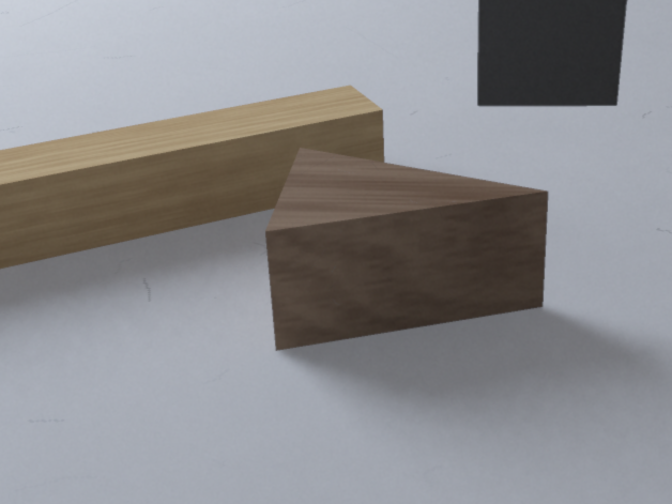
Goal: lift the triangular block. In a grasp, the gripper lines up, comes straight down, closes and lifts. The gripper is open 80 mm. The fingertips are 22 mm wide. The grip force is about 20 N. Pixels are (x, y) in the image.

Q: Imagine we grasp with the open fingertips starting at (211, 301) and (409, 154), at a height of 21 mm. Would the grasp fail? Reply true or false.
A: false
